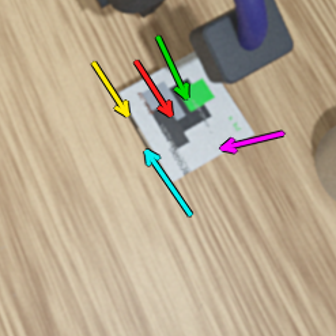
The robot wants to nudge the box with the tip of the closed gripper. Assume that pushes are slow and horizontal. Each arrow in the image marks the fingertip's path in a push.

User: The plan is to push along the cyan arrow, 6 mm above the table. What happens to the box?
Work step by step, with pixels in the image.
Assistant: The push goes from (190, 214) to (147, 151).
In the image, it goes mostly up.
The center of mass is at (183, 116).
The push's line passes left of the center of mass.
Pushing up, left of the center of mass, turns it clockwise.
Answer: It slides, and turns clockwise by about 25° (seen from above).
